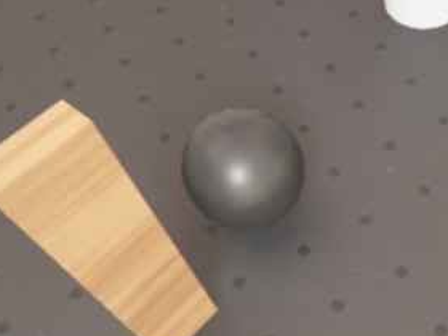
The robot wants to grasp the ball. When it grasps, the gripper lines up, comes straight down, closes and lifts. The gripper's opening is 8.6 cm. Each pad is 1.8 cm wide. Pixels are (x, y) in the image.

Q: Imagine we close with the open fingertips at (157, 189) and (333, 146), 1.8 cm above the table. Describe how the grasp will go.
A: It's held firmly, and lifts cleanly.
